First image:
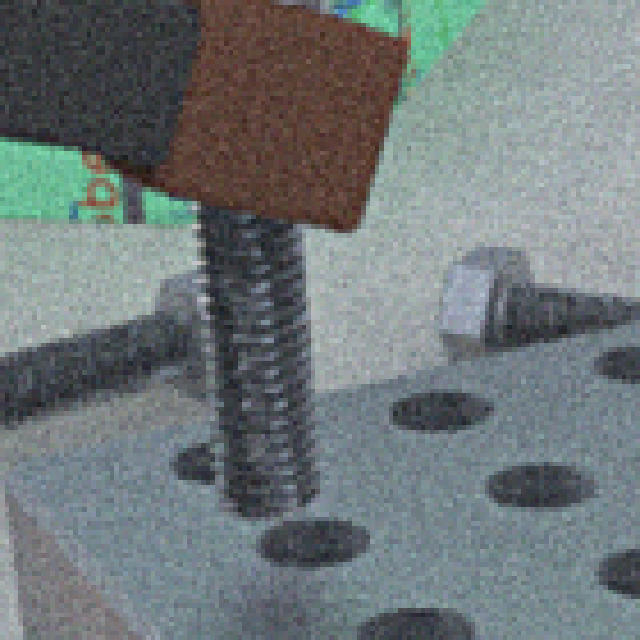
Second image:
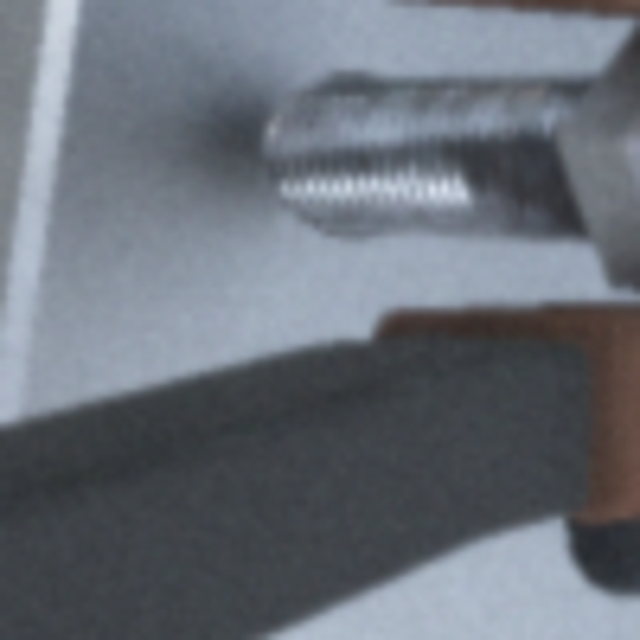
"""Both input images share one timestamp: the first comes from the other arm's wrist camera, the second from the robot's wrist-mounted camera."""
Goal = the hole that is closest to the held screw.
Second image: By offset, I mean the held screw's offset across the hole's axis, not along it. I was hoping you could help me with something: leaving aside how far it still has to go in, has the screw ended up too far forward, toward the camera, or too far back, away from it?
forward
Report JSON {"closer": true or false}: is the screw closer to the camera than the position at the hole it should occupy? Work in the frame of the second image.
{"closer": true}
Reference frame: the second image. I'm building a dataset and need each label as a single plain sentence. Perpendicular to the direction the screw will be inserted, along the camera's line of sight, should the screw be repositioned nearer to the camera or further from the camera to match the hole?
It should be repositioned further from the camera.
